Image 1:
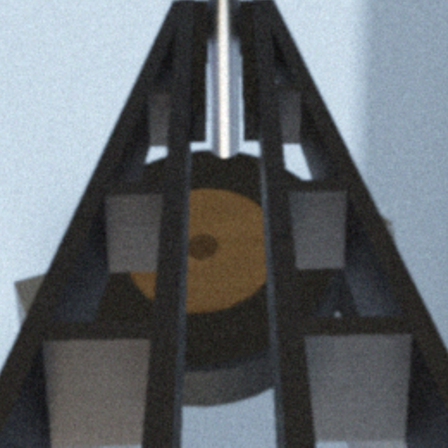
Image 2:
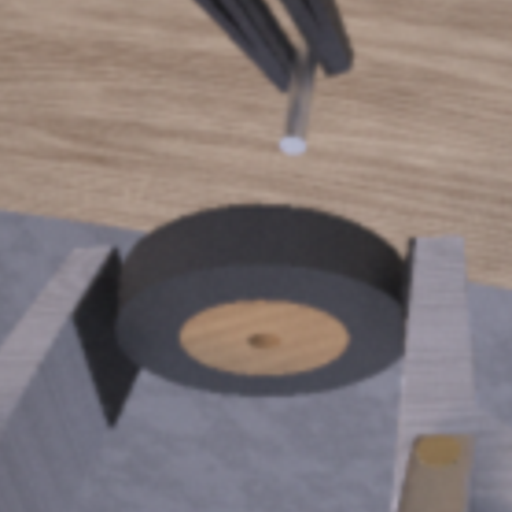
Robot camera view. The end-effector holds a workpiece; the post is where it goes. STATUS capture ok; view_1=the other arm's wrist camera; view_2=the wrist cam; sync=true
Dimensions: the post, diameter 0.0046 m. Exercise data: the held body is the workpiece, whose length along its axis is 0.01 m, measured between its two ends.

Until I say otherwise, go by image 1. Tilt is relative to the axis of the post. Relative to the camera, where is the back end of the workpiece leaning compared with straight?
Away from the camera
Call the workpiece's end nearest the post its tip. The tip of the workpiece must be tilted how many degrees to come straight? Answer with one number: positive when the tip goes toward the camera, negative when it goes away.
-6°
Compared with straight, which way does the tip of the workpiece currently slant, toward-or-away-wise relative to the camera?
Toward the camera
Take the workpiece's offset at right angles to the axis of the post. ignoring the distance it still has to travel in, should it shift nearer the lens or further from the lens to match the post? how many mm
nearer the lens, 3.4 mm
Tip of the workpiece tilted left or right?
Left
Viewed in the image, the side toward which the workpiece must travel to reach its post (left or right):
Right
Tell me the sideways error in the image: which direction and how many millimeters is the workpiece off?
Left, 4.1 mm
